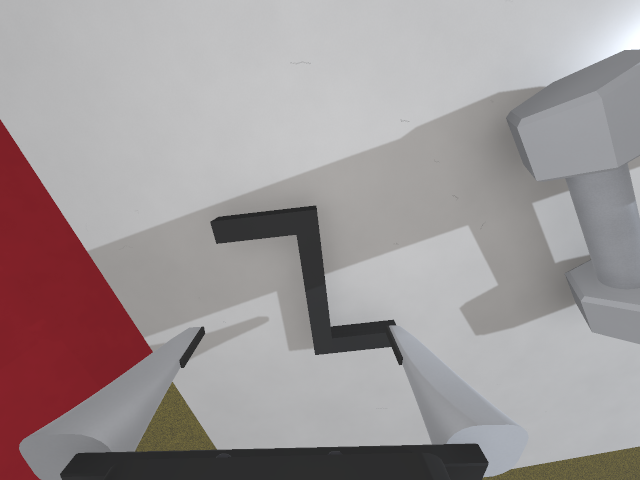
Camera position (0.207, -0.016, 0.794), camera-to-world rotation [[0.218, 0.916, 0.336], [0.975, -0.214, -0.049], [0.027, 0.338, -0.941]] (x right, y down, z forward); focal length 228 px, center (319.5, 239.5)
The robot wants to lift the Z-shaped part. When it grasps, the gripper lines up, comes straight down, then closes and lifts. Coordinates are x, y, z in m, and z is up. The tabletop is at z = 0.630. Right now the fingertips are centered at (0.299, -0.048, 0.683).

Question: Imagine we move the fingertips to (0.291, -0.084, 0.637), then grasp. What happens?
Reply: A finger hits the Z-shaped part on the way in.

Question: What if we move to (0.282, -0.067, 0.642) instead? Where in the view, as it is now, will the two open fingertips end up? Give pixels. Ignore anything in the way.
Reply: (196, 277) and (341, 277)

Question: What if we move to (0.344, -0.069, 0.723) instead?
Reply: (164, 465) and (379, 460)
